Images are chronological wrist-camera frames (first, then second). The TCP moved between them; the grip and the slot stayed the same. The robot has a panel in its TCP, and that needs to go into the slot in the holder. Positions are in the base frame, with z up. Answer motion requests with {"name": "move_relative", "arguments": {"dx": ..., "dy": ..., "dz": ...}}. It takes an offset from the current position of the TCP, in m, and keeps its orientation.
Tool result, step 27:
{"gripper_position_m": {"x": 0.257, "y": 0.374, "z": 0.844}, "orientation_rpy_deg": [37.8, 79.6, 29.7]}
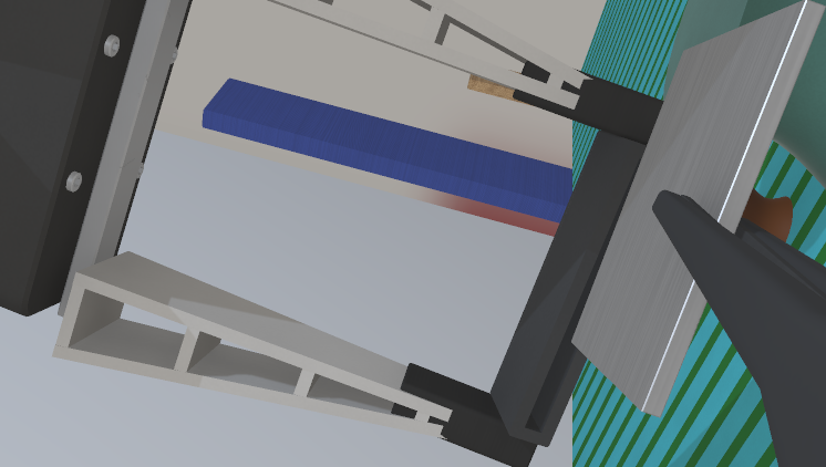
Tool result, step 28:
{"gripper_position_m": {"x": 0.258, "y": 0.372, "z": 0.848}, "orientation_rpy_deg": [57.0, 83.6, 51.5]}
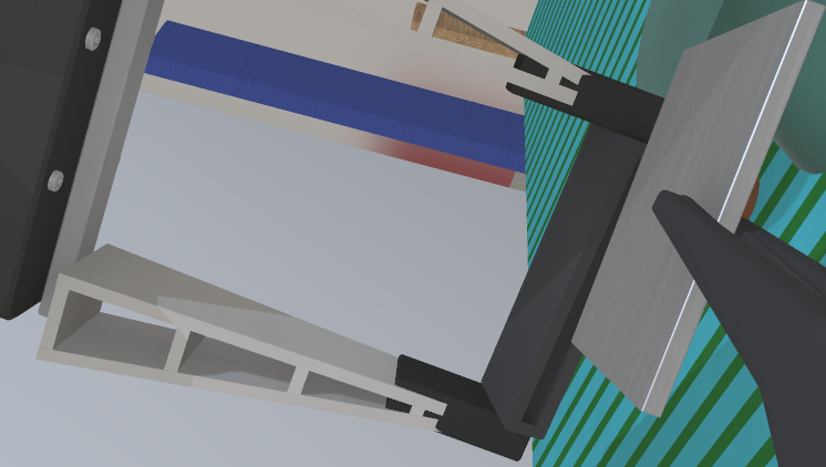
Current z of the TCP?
0.848 m

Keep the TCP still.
{"name": "move_relative", "arguments": {"dx": 0.000, "dy": 0.000, "dz": 0.000}}

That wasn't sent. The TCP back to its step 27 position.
{"name": "move_relative", "arguments": {"dx": -0.001, "dy": 0.002, "dz": -0.004}}
